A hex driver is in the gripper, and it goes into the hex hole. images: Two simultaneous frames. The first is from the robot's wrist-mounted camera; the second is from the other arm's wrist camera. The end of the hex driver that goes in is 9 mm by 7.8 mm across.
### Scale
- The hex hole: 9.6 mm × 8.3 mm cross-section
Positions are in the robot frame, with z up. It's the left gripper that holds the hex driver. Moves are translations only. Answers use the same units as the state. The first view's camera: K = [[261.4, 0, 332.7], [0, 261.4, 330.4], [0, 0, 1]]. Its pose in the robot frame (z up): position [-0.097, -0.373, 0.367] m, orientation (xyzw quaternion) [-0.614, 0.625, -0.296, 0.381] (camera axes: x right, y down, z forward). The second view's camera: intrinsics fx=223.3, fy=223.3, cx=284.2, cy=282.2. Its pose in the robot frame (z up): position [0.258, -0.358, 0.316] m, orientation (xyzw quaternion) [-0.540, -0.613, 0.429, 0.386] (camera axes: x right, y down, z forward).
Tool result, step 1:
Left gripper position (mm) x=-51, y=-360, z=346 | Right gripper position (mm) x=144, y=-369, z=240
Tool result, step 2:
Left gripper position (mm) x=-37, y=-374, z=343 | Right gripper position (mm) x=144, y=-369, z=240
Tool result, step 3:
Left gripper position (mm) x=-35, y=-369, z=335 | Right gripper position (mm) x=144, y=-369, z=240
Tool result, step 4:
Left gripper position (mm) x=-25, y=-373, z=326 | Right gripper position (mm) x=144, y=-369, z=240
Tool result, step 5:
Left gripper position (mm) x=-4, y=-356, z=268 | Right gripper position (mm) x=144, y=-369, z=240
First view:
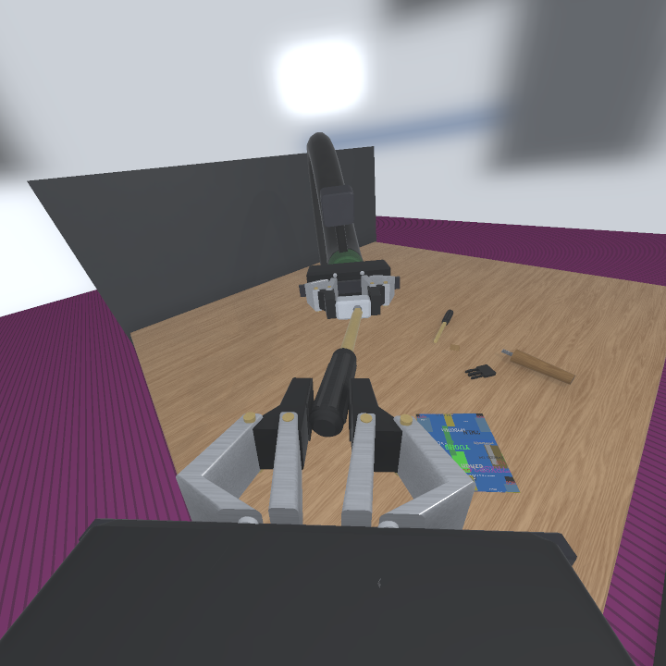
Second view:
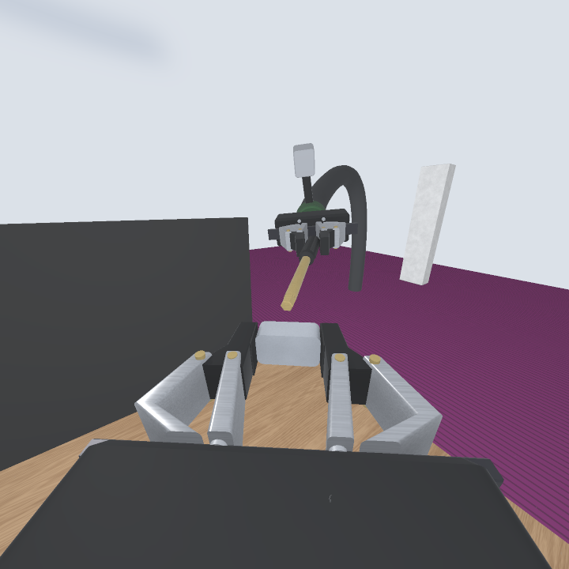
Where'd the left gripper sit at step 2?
x=-37, y=-374, z=343
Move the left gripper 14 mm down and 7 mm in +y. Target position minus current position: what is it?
x=0, y=7, z=-14
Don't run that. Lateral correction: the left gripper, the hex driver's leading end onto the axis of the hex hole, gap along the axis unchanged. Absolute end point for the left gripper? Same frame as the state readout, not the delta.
x=-4, y=-356, z=262
